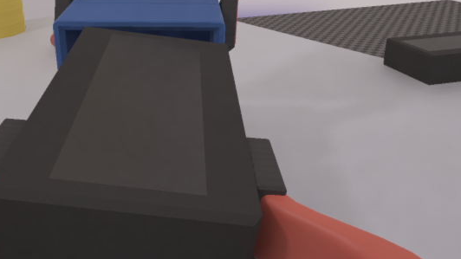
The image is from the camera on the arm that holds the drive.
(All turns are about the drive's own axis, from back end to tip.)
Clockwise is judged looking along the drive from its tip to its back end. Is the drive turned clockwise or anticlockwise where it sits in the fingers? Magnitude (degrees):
anticlockwise, 2.3°
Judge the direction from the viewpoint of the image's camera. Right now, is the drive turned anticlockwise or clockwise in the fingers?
clockwise
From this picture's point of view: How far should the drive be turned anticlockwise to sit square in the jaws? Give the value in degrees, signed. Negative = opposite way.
2.3
